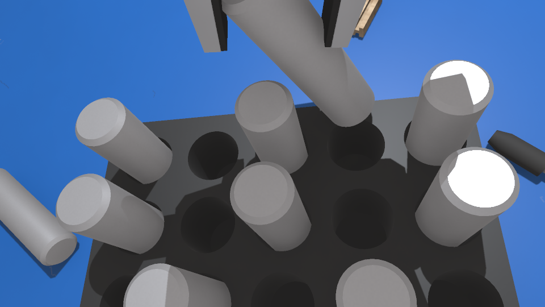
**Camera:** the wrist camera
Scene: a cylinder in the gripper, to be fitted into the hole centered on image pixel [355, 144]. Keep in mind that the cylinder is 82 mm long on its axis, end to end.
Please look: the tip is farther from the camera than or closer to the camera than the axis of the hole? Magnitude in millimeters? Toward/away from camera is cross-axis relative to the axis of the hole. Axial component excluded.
farther, 16.6 mm

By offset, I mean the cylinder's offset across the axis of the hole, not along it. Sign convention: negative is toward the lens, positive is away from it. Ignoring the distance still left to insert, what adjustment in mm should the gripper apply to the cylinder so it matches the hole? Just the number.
-16.6

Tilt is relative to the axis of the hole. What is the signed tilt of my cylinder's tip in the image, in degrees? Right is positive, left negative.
22°

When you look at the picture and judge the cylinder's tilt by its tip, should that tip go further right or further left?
The tip should go further left.
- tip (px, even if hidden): (352, 106)
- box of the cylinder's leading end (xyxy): [334, 88, 371, 124]
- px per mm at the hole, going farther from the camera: 2.0
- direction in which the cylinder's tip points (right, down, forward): [0.55, 0.36, 0.76]
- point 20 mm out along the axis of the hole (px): (355, 123)
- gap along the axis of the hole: 4.9 mm
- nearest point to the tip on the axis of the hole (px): (355, 139)
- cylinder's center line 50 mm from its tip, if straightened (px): (352, 30)
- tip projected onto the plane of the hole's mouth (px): (352, 111)
